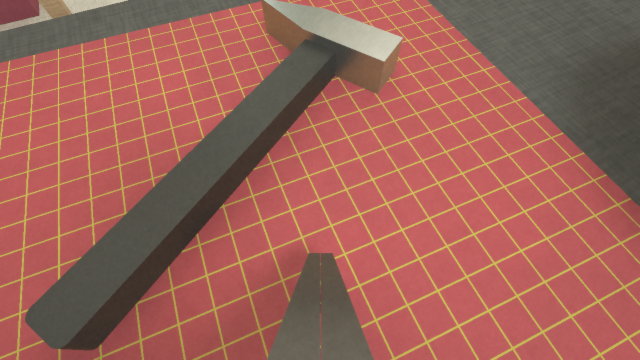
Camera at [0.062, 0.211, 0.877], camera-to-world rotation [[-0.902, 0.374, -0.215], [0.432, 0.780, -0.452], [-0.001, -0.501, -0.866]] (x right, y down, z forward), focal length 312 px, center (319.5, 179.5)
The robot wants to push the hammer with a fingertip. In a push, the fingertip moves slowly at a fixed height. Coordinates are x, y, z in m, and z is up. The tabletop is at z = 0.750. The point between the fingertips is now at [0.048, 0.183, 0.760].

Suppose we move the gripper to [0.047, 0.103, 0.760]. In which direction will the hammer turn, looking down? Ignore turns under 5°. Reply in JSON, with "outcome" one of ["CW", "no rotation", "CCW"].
{"outcome": "CW"}

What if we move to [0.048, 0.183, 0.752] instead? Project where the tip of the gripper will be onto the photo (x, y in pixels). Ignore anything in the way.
[320, 269]

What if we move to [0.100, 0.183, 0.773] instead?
[168, 325]
